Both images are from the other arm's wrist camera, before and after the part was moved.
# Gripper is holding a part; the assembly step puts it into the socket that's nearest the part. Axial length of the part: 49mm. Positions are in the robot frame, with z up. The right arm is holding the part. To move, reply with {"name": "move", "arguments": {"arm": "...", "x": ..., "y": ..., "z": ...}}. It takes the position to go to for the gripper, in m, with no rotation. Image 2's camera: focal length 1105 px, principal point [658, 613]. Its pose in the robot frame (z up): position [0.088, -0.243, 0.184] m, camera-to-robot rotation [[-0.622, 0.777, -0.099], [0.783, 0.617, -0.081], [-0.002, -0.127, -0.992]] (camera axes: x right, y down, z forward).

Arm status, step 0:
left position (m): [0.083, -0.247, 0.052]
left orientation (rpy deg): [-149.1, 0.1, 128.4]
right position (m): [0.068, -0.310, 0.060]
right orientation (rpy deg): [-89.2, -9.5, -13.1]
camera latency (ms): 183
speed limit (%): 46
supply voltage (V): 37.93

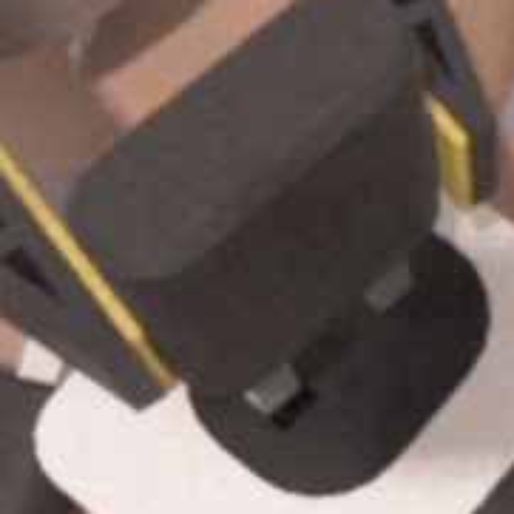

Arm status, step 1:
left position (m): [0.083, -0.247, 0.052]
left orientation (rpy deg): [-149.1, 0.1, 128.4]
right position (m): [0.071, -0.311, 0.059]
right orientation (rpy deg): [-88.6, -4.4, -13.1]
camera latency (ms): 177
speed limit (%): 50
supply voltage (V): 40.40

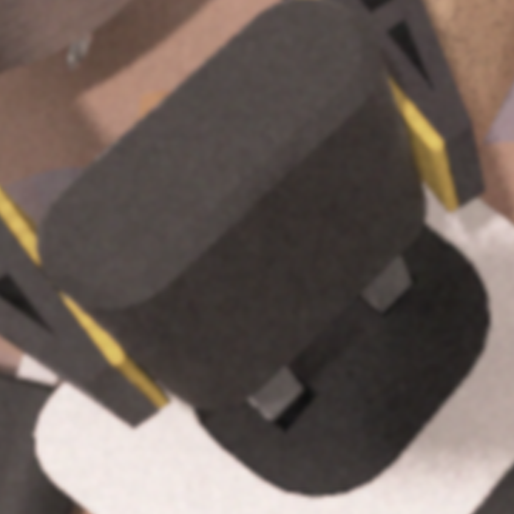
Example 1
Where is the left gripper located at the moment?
[0.083, -0.247, 0.052]

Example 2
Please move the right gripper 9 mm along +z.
{"name": "move", "arguments": {"arm": "right", "x": 0.071, "y": -0.311, "z": 0.068}}
